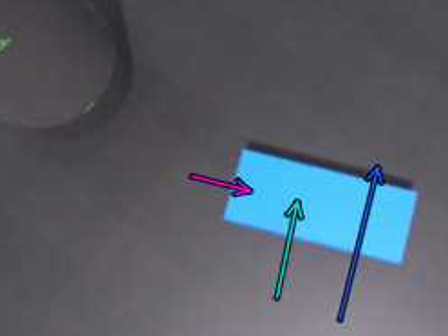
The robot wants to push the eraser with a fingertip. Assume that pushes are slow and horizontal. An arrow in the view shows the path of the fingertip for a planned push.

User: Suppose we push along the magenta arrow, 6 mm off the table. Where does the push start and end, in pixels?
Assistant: From [191, 176] to [249, 190]

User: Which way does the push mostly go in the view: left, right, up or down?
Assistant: right

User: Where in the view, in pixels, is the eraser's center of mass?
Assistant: [321, 207]

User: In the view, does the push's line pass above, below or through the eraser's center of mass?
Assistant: Through it

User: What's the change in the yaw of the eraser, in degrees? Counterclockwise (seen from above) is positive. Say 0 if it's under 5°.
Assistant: 0
